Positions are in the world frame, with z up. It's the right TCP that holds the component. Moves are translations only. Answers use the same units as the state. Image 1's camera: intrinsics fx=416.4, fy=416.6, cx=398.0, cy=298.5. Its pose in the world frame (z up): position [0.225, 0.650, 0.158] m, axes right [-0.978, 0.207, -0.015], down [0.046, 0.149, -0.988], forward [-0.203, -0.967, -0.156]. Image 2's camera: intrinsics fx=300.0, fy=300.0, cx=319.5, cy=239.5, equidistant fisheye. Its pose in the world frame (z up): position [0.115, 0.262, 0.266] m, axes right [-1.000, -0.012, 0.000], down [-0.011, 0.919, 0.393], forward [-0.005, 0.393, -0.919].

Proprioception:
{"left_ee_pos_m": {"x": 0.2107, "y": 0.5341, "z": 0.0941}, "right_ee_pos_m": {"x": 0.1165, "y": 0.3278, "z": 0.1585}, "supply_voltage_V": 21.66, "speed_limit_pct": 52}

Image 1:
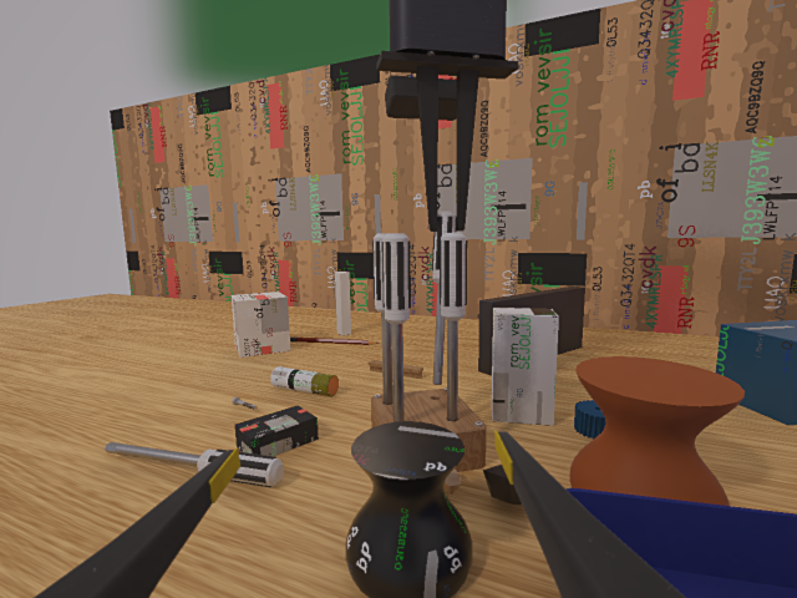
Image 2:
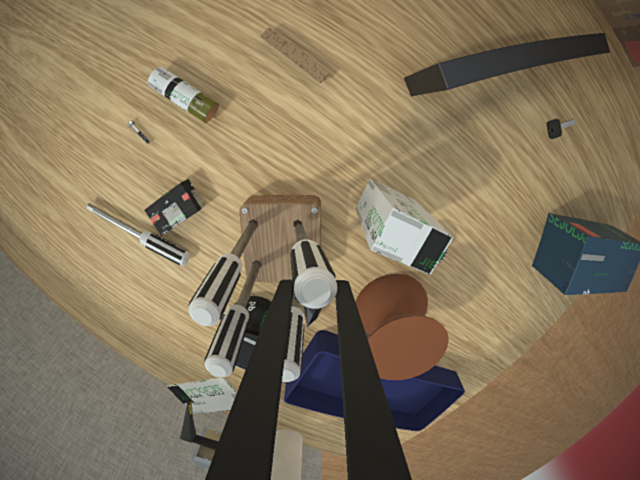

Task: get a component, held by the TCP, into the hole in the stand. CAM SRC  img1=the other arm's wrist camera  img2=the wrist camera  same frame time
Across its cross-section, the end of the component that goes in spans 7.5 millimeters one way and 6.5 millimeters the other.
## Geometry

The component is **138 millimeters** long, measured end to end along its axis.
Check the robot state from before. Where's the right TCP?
{"x": 0.1165, "y": 0.3278, "z": 0.1585}

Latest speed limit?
52%

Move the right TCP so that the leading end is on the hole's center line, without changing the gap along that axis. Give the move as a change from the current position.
{"x": 0.0015, "y": 0.0008, "z": 0.0000}

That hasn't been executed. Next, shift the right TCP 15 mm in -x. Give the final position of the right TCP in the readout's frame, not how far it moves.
{"x": 0.1015, "y": 0.3278, "z": 0.1585}
